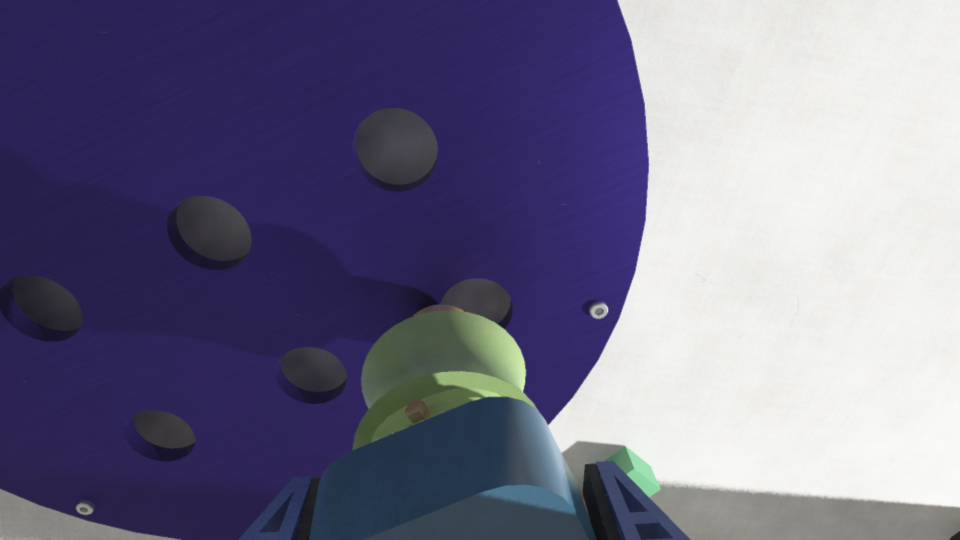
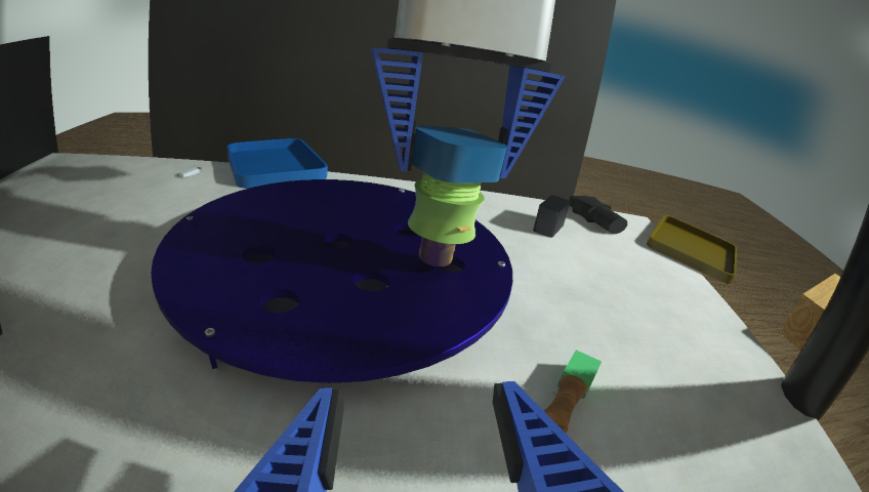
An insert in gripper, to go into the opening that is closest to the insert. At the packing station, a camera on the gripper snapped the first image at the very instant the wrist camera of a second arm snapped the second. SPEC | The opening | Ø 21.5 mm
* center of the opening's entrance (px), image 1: [476, 310]
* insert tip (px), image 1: [440, 334]
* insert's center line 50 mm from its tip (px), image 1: [452, 466]
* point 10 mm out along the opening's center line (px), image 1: [478, 329]
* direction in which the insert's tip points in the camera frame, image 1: [-0.11, -0.44, 0.89]
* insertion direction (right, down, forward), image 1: [-0.06, -0.45, 0.89]
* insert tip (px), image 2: [435, 258]
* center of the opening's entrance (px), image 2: [448, 263]
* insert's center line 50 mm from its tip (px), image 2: [451, 182]
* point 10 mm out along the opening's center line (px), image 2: [451, 249]
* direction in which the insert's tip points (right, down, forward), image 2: [-0.19, 0.88, 0.45]
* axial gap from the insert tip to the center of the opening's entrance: 6 mm
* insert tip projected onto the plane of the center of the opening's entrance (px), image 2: [433, 266]
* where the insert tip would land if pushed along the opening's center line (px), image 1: [440, 323]
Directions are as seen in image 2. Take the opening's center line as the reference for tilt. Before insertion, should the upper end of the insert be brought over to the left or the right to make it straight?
left
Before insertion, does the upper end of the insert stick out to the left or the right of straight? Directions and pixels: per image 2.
right
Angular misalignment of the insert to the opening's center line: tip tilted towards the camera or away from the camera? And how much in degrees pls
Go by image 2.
towards, 1°
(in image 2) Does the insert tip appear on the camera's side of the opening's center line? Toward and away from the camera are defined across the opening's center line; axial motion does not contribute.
yes
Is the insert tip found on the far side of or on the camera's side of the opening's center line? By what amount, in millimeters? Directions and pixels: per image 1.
far side, 4 mm
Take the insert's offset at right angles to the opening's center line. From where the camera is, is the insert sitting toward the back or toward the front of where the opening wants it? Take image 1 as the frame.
back
